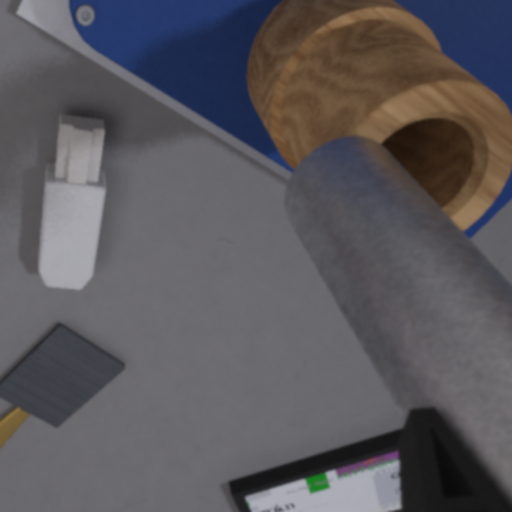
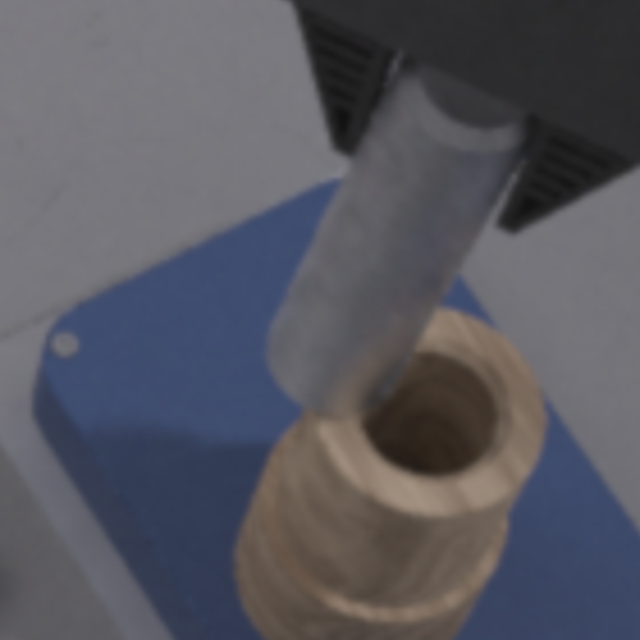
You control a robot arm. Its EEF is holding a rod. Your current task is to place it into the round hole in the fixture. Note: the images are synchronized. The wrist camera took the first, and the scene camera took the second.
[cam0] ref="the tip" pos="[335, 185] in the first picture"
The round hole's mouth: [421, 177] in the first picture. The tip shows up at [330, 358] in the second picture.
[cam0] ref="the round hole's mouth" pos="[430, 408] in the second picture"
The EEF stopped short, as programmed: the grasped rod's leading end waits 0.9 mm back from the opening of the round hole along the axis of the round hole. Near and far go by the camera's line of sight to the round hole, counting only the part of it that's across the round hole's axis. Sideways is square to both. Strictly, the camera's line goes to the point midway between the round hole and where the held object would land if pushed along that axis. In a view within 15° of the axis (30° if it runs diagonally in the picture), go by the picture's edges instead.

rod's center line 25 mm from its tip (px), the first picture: [395, 267]
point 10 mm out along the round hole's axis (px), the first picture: [445, 206]
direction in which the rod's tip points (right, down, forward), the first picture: [-0.12, -0.67, 0.73]
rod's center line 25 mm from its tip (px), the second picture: [371, 281]
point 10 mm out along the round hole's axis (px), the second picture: [445, 377]
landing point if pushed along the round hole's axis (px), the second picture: [329, 361]
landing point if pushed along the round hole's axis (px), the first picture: [333, 182]
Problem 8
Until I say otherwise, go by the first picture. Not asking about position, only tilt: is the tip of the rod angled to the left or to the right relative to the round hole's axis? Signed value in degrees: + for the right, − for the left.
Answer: -2
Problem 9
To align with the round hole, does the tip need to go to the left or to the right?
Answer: right
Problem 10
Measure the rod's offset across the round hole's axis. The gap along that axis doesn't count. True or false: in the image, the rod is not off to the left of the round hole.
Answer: False
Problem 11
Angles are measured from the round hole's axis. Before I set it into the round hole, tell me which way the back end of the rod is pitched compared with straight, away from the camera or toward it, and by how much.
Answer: Away from the camera by 2°
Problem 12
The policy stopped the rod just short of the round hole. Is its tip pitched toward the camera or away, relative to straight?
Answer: Its tip is pitched toward the camera.
